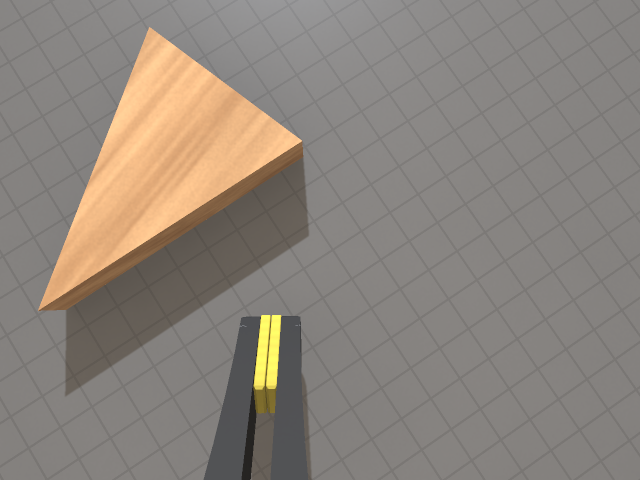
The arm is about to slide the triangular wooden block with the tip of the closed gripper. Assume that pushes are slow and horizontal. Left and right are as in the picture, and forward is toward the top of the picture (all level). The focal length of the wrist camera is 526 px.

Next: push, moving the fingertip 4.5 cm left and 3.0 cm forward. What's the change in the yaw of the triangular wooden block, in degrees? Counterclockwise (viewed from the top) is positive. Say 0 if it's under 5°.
-38

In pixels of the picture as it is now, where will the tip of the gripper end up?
[79, 196]

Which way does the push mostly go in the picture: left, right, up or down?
left

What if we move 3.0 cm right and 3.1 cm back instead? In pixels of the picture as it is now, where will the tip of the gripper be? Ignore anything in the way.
[407, 466]

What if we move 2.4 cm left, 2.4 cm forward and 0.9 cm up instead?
[160, 218]
